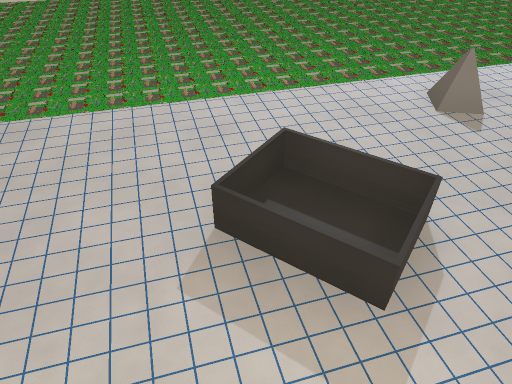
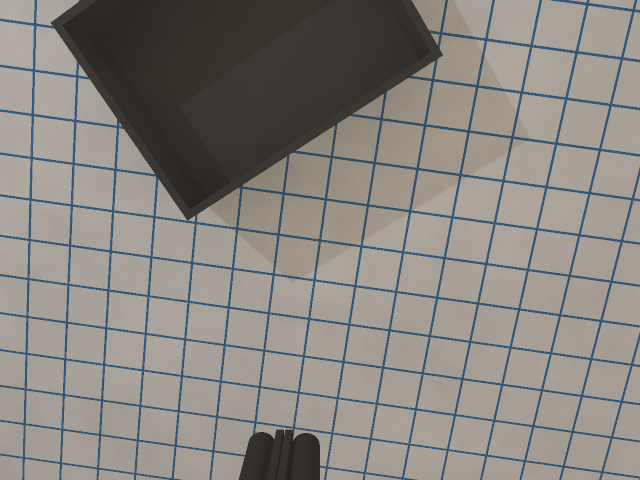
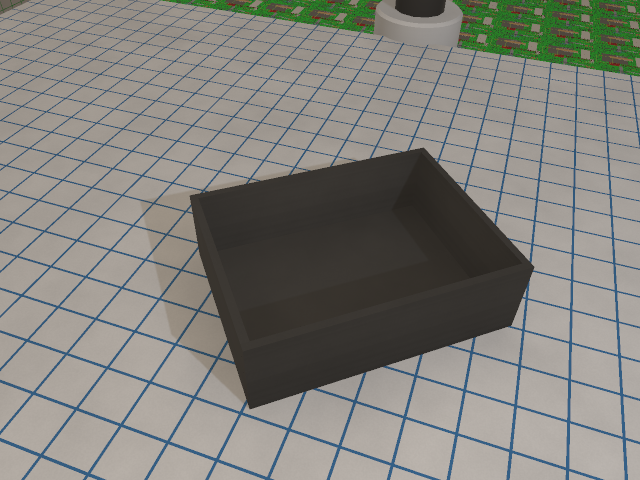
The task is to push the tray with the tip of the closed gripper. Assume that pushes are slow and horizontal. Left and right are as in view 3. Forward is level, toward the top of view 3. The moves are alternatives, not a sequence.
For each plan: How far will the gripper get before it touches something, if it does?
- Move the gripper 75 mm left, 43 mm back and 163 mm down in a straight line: All the way
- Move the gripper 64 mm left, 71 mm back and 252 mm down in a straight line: About 220 mm
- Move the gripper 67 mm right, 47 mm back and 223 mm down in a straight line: About 194 mm
